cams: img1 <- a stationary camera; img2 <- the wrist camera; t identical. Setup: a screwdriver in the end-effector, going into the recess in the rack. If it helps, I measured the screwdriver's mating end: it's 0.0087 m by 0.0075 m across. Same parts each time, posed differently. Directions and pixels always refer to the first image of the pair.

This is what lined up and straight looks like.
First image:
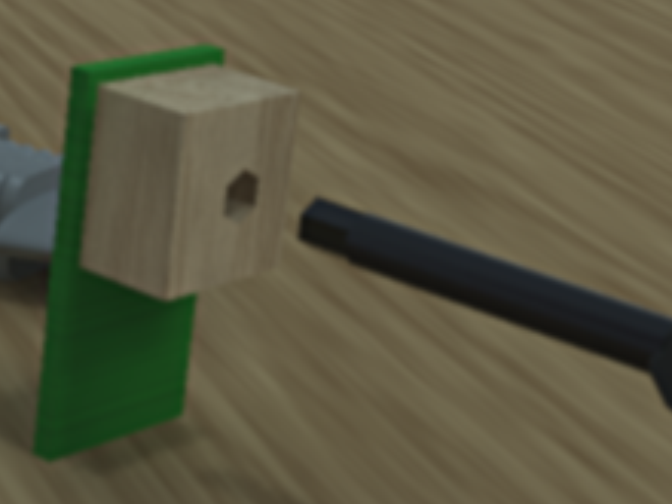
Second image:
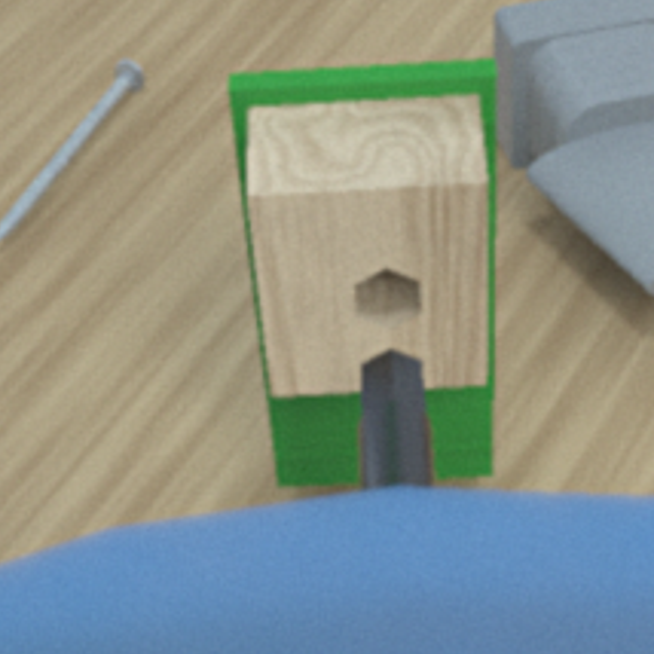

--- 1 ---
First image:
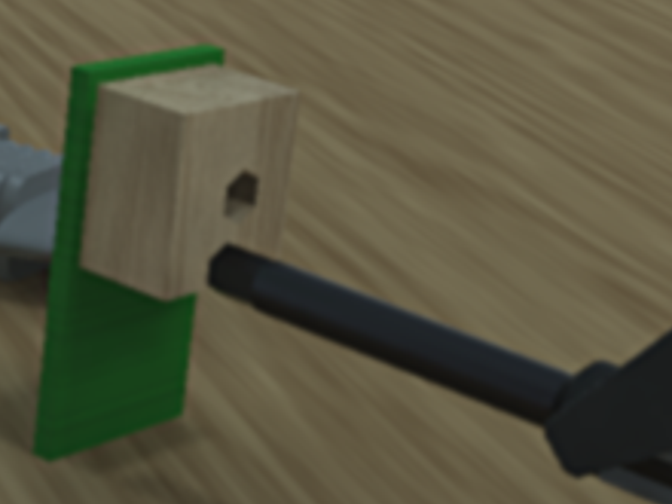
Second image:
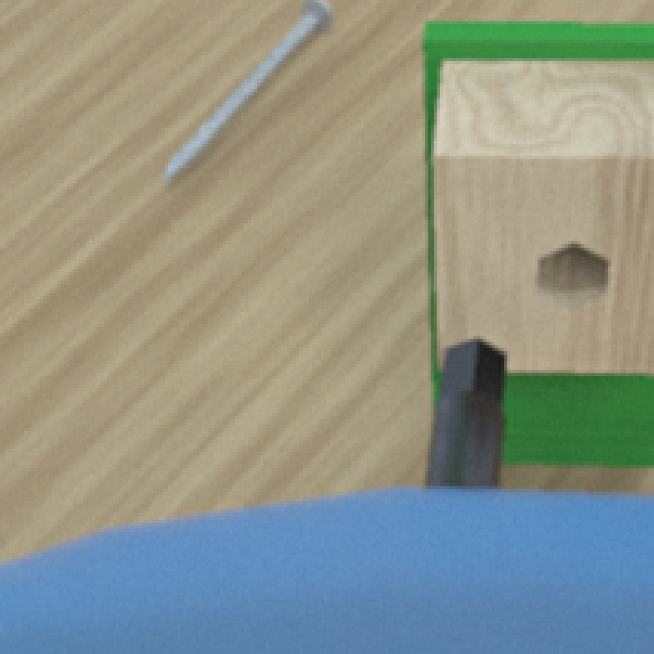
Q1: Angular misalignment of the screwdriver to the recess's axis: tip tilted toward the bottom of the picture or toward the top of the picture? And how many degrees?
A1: 0°

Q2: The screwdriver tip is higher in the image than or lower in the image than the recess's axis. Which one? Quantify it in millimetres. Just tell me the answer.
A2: 12 mm lower

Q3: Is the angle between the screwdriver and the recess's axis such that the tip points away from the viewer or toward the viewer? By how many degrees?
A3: 1° away

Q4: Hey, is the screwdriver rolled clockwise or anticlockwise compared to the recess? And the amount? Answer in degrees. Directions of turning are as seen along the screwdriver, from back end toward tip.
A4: 3° clockwise

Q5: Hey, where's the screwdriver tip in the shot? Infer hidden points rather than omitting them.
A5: (220, 267)

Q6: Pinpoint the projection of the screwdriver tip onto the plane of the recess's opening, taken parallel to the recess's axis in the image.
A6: (191, 255)

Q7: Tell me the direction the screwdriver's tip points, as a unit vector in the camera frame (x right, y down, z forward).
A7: [-0.74, -0.22, 0.64]

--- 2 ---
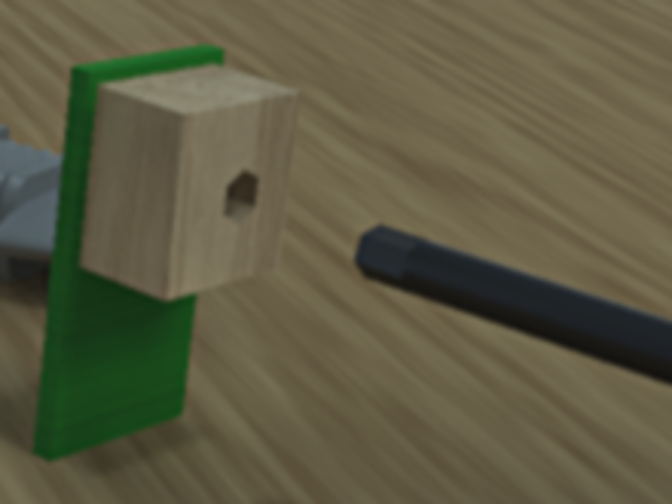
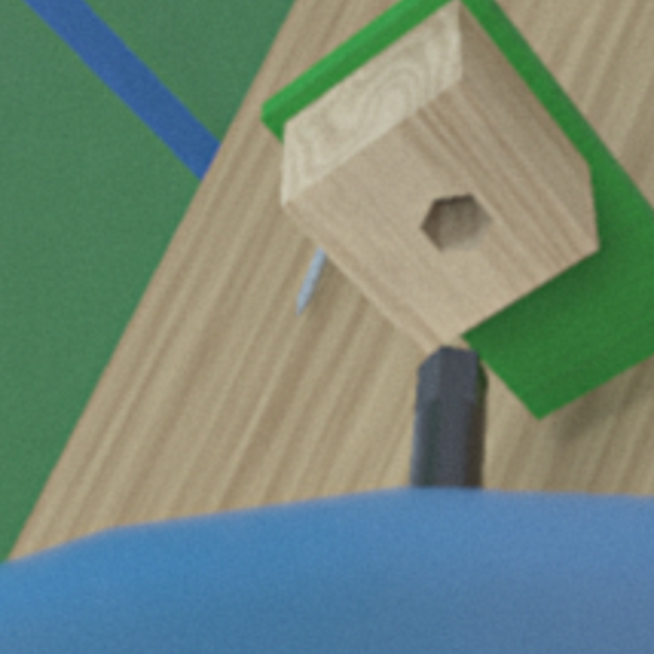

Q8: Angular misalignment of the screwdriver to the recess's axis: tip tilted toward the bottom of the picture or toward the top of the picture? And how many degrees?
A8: 1° down

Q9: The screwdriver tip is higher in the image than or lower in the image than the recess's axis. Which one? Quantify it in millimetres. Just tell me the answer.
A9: 1 mm lower

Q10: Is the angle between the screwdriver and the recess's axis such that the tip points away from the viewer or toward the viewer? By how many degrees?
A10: 4° away

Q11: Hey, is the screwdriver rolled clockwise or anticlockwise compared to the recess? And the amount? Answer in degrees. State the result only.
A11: 17° clockwise

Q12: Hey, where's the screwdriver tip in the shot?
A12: (369, 249)

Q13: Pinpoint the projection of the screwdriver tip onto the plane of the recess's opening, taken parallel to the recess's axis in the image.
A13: (234, 201)

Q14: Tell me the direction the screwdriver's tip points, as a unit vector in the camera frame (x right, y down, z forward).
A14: [-0.72, -0.19, 0.67]
